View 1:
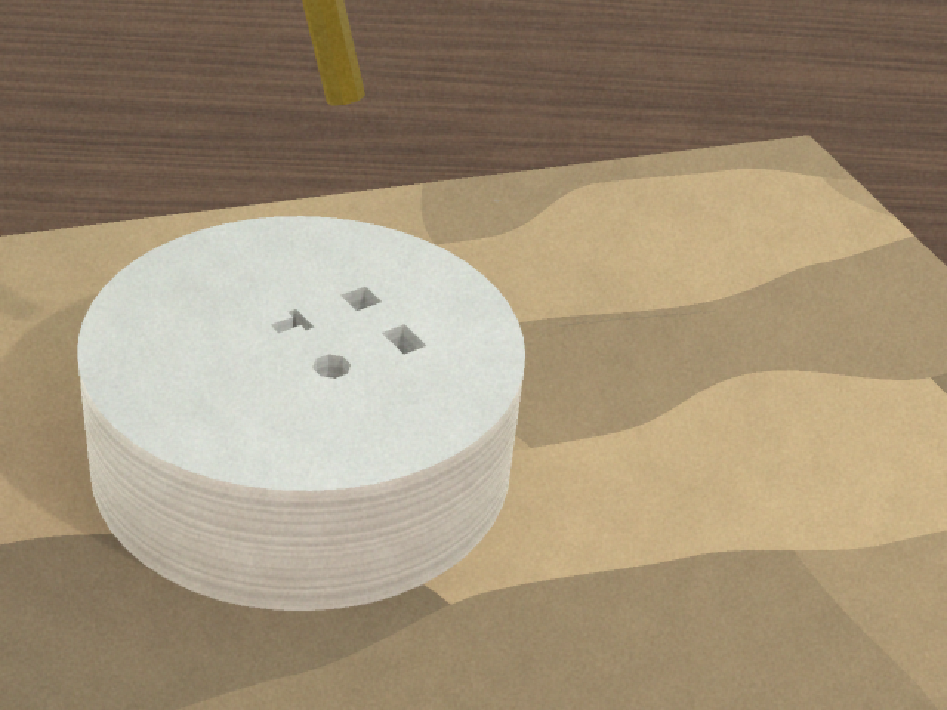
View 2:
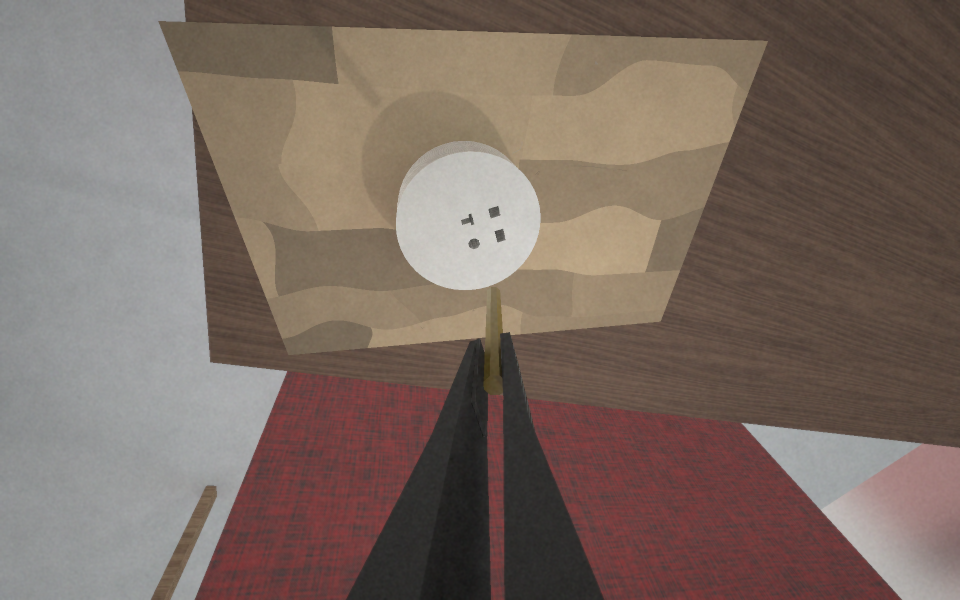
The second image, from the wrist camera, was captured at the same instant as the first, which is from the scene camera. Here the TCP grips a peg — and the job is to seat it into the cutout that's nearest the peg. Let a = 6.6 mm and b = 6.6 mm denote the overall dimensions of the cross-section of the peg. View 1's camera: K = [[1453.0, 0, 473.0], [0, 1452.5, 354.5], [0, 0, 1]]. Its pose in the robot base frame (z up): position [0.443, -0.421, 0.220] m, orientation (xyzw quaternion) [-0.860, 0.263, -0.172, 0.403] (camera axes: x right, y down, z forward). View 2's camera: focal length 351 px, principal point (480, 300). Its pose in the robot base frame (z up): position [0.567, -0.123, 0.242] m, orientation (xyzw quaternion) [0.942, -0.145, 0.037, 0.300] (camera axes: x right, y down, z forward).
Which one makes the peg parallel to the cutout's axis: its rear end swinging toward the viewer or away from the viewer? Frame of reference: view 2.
Away
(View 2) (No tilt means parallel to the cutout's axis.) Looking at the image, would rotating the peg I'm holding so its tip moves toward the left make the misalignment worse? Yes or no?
No
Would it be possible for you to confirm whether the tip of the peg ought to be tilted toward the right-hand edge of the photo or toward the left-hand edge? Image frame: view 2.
It ought to be tilted toward the left-hand edge.
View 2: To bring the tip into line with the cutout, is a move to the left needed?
Yes
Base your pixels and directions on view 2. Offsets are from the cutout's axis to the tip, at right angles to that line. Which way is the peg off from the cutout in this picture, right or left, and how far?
Right, 1 mm
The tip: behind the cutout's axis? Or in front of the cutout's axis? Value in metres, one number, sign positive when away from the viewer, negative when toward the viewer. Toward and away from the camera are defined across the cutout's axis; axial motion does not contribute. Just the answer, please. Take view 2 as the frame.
0.000
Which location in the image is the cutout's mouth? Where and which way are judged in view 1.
(331, 366)
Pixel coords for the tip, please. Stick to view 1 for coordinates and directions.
(345, 98)
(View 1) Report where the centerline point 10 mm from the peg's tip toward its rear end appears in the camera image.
(333, 44)
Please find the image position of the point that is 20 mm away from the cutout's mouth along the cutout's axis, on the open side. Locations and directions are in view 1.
(334, 286)
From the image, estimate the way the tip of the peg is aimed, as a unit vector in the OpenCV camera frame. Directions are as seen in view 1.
[0.18, 0.86, 0.48]
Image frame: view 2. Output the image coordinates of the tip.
(493, 293)
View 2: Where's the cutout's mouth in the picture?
(474, 243)
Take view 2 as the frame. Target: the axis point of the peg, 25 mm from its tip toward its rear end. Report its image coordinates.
(493, 311)
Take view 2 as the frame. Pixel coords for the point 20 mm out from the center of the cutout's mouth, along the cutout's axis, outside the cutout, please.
(478, 257)
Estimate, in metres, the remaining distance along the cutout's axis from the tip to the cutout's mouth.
0.061 m
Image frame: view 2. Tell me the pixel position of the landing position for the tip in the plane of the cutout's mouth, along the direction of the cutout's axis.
(476, 242)
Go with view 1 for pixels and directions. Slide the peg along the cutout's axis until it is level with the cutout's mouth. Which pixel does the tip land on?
(337, 363)
